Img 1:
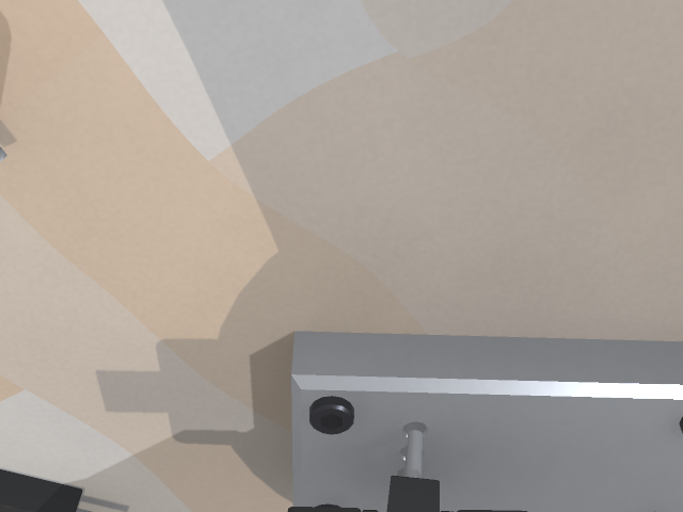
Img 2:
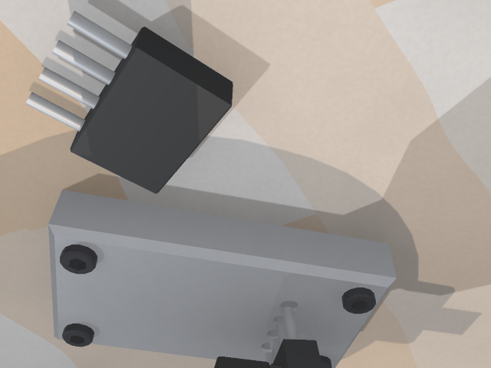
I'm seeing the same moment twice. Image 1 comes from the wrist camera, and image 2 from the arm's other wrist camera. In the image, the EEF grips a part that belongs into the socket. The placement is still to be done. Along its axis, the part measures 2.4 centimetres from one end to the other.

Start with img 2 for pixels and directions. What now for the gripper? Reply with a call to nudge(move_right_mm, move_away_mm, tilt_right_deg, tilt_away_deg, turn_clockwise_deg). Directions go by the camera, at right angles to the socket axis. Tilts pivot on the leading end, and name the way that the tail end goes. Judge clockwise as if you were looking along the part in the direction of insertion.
nudge(0.2, -0.8, -7, 2, 1)
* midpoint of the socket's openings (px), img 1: (410, 464)
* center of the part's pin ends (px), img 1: (410, 465)
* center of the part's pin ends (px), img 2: (277, 333)
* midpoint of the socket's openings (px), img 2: (278, 327)
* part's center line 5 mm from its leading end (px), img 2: (281, 355)
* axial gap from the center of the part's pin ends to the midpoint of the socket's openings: 0.8 mm
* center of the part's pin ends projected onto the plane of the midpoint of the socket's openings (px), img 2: (277, 329)
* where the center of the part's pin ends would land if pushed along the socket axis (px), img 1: (410, 460)
